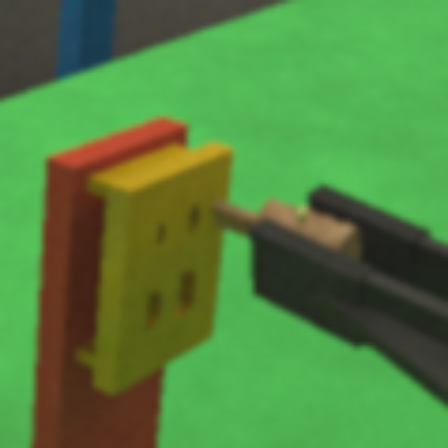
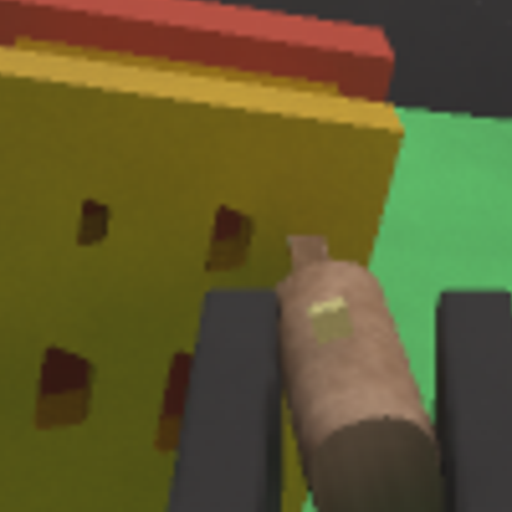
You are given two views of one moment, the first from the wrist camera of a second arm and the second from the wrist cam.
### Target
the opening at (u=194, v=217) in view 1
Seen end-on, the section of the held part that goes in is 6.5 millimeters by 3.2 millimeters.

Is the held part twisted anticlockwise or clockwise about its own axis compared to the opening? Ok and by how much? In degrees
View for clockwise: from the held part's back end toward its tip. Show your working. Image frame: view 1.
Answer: Across its tip, its midline runs from (213, 216) to (221, 207)
Matched to the opening, that would run from (213, 213) to (221, 209)
So it's rolled about 26° anticlockwise
Answer: 26° anticlockwise

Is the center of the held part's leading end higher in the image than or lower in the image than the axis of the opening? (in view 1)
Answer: Higher

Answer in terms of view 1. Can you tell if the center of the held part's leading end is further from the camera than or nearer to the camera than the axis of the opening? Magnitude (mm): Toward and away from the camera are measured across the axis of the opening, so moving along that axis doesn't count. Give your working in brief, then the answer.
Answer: View 1: tip at (217, 211), opening at (194, 217)
View 2: tip at (310, 260), opening at (230, 241)
Let g be the gap along the axis, d the offset away from view 1's camera, and s the offset downward in view 1
s ≈ -2.9 mm
In view 1 it looks 4.2 mm out along the axis: 0.86 g + 0.5 d = 4.2
In view 2 it looks 6.6 mm across the axis (right is positive): 0.67 d - 0.74 s = 6.6
Solving: g = 1.0 mm, d = 6.6 mm
Answer: 6.6 mm further

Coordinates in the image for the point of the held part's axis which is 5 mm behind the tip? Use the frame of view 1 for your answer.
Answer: (236, 218)

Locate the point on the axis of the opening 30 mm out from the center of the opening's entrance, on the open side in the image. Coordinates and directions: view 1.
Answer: (313, 260)

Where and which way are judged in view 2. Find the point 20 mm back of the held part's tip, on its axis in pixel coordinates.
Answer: (348, 386)

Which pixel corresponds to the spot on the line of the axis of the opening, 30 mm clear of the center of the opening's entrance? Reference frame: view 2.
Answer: (273, 443)

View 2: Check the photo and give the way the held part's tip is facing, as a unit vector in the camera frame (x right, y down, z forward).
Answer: [-0.17, -0.38, 0.91]

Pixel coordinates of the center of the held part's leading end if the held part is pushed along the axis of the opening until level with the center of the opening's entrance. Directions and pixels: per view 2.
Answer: (309, 254)

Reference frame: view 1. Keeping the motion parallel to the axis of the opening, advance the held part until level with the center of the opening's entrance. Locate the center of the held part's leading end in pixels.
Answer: (213, 210)
